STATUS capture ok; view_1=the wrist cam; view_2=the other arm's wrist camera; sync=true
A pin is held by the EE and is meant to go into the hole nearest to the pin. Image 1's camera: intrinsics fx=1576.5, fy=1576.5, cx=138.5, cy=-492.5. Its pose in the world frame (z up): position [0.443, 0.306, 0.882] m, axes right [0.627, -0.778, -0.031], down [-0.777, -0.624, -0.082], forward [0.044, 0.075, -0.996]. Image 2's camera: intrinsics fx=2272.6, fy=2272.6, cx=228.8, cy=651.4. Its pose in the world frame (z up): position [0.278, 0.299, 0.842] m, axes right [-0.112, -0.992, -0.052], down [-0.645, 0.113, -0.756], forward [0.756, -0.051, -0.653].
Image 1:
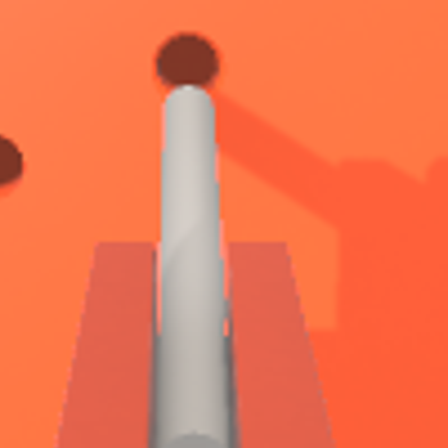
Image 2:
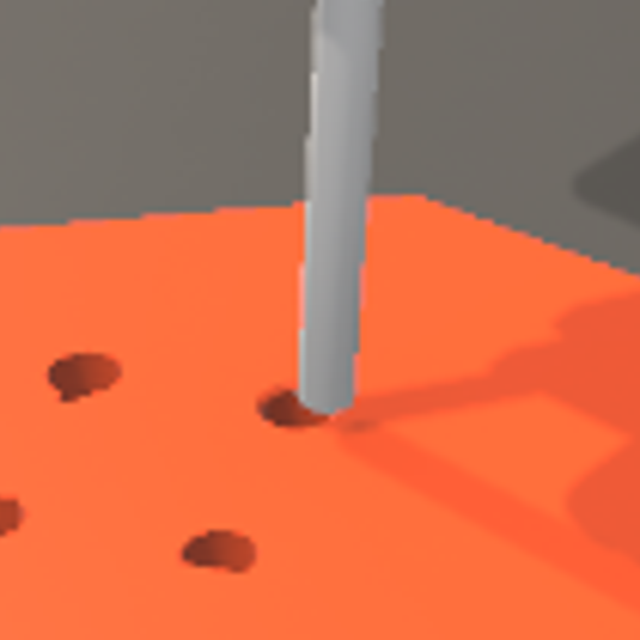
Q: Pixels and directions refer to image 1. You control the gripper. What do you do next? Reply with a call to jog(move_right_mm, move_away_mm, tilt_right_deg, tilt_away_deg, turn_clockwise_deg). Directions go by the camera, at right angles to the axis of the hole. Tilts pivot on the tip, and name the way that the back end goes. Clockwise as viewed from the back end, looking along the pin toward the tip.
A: jog(0.0, -2.8, 0, -5, 0)
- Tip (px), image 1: (188, 111)
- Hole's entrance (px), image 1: (188, 69)
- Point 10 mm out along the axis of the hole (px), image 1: (188, 104)
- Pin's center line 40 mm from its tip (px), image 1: (193, 389)
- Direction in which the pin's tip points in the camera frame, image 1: [0.03, -0.01, 1.00]
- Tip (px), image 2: (325, 395)
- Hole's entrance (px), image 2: (298, 404)
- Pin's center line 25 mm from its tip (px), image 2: (344, 85)
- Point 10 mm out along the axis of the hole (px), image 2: (293, 286)
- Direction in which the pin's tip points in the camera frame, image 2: [-0.02, 0.72, 0.70]
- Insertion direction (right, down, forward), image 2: [0.05, 0.76, 0.65]
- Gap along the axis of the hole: 2 mm
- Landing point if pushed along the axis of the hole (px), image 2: (326, 418)
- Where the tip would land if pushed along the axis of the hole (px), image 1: (188, 103)
